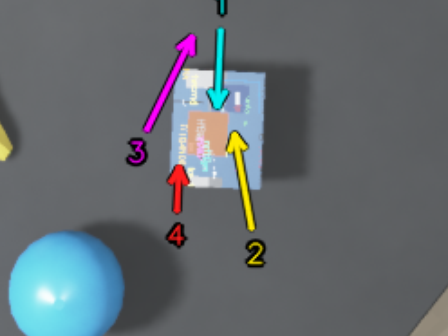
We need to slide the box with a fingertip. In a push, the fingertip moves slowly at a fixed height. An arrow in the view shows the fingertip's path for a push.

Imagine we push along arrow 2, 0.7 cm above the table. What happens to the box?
It slides, and turns counterclockwise by about 20° (seen from above).
